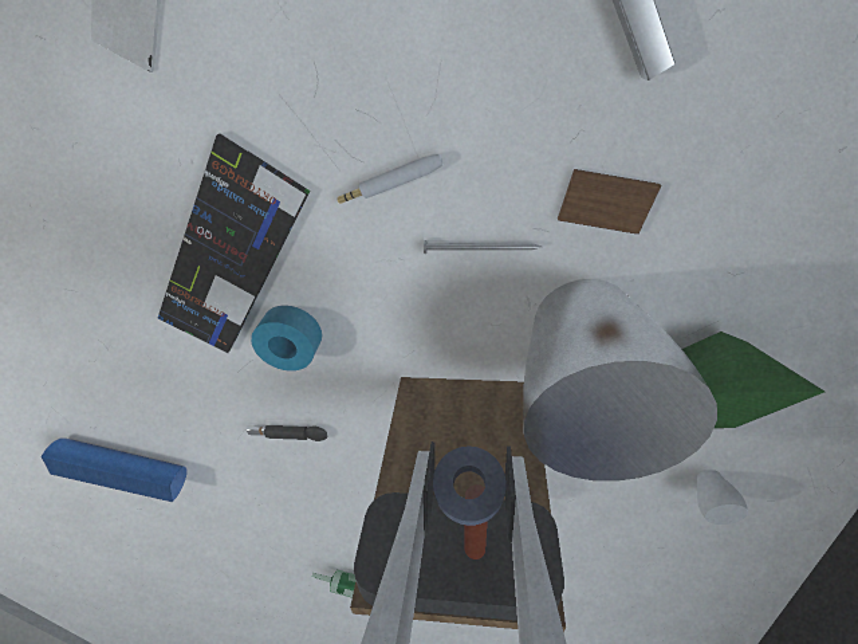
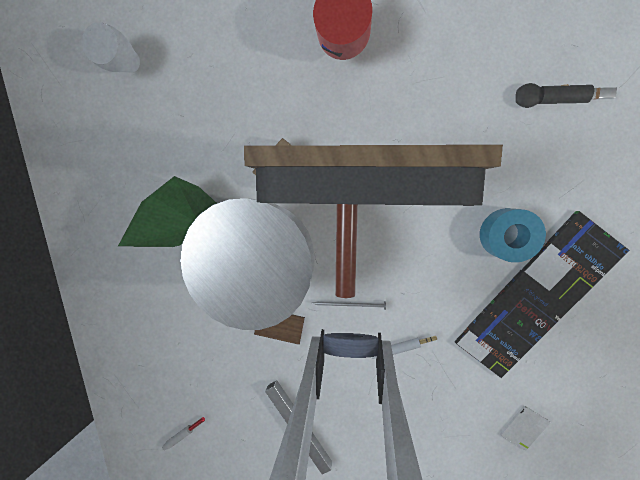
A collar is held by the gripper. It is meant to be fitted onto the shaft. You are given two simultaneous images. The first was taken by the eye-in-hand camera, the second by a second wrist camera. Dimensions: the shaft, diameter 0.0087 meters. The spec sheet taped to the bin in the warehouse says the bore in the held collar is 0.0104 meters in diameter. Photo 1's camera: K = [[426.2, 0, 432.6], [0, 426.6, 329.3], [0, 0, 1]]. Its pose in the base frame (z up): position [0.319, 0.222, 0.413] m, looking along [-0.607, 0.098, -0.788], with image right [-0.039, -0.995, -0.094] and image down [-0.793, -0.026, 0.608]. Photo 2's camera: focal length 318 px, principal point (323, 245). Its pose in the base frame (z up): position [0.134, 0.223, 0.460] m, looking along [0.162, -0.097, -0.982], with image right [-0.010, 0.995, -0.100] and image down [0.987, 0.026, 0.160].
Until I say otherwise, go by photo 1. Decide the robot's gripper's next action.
Swing the collar's rear end 19° away from the viewer, pivoting on its leading end. Shift the collar 3 mm to the right and 7 mm away from the viewer. Then guide it straight on.
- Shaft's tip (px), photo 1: (477, 495)
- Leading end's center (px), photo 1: (469, 487)
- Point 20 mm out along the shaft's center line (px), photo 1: (478, 462)
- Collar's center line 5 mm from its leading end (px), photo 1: (469, 483)
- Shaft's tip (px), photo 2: (345, 295)
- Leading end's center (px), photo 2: (350, 335)
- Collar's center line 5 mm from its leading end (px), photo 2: (350, 348)
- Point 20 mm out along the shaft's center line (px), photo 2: (344, 338)
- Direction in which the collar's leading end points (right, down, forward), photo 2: [0.03, -0.99, 0.16]
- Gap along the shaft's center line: 16 mm
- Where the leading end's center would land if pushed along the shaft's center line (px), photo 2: (351, 300)
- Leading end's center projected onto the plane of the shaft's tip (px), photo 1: (468, 512)
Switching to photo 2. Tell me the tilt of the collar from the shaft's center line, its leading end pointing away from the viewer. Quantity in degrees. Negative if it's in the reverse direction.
19
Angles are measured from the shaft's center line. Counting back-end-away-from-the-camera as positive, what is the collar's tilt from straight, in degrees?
-19 degrees
